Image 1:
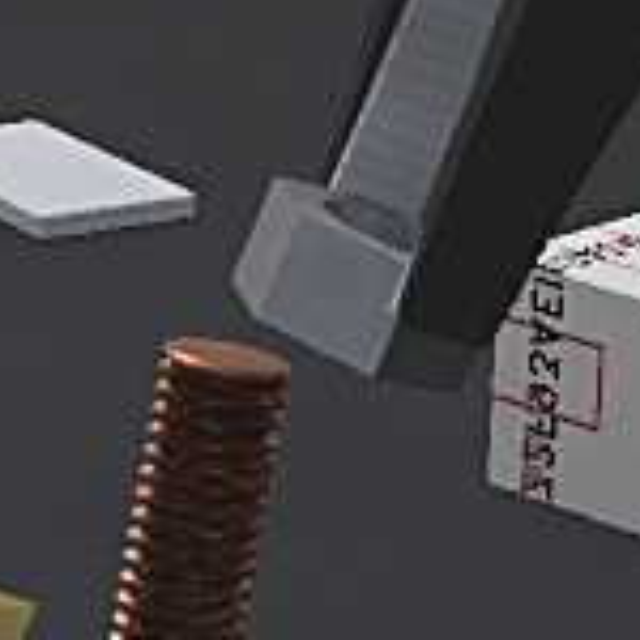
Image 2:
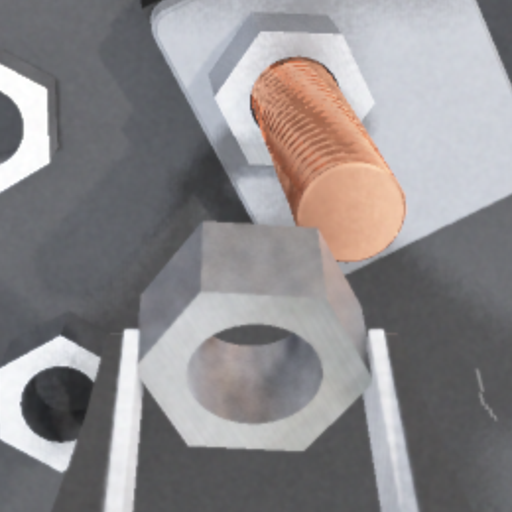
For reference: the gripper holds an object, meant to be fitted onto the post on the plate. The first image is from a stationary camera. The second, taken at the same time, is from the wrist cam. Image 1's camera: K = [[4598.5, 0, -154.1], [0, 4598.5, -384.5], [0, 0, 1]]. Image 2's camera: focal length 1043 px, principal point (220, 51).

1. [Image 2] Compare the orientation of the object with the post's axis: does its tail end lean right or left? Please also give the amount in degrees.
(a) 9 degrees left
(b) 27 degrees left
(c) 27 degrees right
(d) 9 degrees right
a
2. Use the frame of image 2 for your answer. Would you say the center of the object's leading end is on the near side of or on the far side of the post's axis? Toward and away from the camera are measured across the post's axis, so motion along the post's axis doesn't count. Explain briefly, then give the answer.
Image 2: leading end at (251, 299), post at (352, 214)
Image 1: leading end at (343, 338), post at (227, 354)
Let g be the gap along the axis, d the offset away from image 2's camera, and s the offset to the right in image 2
s ≈ -17.0 mm
In image 2 it looks 4.2 mm out along the axis: 0.48 g + 0.87 d + 0.1 s = 4.2
In image 1 it looks 4.3 mm out along the axis: 0.98 g + 0.12 d + 0.15 s = 4.3
Solving: g = 6.6 mm, d = 3.1 mm
Final answer: Far side
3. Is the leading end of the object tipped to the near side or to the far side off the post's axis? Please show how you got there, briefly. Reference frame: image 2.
Leading end at (251, 299)
10 mm back along its center line: (253, 354)
If it were straight, that would be at (261, 341)
The difference has a component of 10.5 px to the far side
At about 6.91 px/mm, that's 10.5 / 6.91 = 1.5 mm
Its tail end leans asin(1.5 / 10) = 9° that way, so its leading end points to the near side
Final answer: Near side
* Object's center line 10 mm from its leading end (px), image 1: (377, 259)
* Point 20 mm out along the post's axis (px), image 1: (257, 189)
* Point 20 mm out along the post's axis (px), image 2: (389, 287)
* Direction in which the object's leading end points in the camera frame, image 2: [0.00, -0.48, 0.88]
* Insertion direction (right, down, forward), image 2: [-0.10, -0.29, 0.95]
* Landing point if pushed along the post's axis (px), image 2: (245, 274)
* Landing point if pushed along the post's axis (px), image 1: (333, 395)
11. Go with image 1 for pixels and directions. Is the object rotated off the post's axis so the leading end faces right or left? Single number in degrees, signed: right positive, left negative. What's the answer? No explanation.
-13
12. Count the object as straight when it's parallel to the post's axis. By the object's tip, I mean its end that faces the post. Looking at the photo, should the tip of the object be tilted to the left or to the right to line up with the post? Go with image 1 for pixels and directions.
To the right.
